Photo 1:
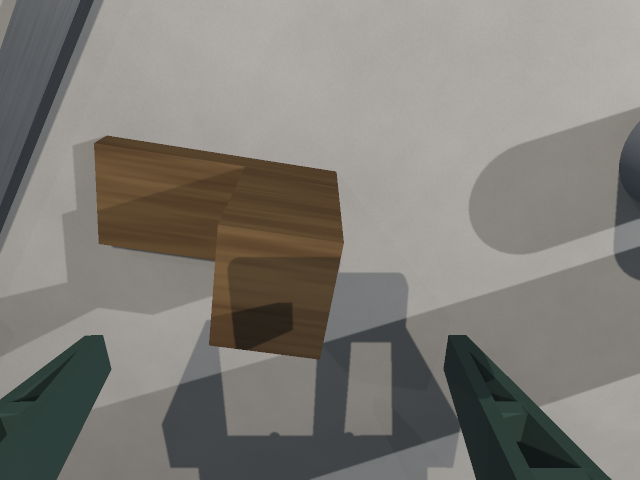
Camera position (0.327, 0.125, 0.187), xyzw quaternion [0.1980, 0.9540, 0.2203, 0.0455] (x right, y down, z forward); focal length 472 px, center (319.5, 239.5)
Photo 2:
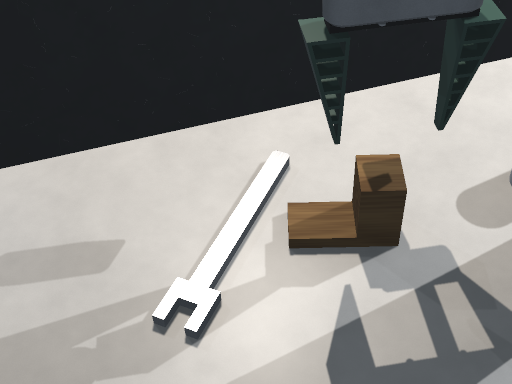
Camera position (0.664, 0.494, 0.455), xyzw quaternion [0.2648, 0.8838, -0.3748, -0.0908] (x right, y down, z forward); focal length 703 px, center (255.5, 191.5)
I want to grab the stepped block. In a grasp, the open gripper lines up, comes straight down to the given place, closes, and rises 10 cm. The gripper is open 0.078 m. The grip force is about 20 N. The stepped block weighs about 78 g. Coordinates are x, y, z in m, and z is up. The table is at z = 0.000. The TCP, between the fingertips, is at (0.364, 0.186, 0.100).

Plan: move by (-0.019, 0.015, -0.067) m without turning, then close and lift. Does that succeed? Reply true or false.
false
